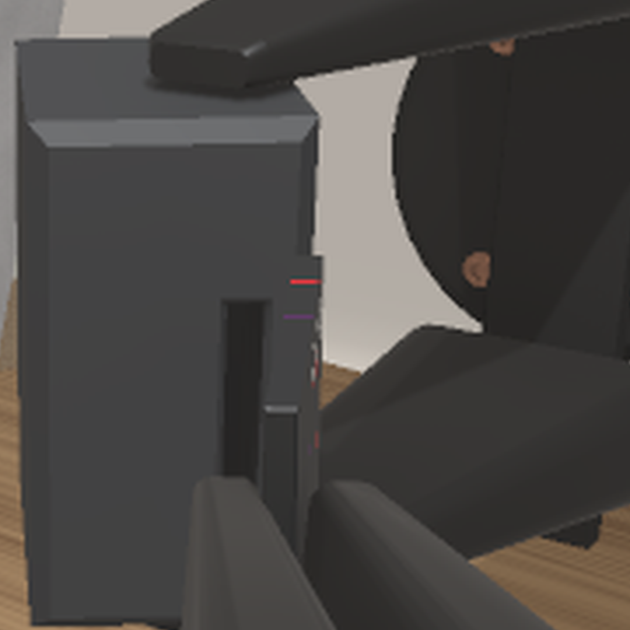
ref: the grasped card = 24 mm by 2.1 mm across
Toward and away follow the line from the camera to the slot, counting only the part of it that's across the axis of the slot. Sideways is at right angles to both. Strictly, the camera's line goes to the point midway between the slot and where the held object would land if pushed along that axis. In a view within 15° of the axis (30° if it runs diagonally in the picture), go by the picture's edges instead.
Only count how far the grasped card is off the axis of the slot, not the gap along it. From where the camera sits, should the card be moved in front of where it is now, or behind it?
behind
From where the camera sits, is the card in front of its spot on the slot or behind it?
in front
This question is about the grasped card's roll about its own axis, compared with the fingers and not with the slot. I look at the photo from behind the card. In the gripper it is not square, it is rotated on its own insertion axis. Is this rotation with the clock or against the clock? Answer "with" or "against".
against
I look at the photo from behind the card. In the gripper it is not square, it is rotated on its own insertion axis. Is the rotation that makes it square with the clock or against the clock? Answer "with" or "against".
with
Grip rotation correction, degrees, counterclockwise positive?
-5°
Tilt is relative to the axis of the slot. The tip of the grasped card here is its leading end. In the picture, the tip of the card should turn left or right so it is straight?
left
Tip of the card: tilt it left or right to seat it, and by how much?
Left by 12°
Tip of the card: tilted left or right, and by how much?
Right by 12°
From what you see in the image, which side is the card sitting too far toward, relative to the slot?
The right
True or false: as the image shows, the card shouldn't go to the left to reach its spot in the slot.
False
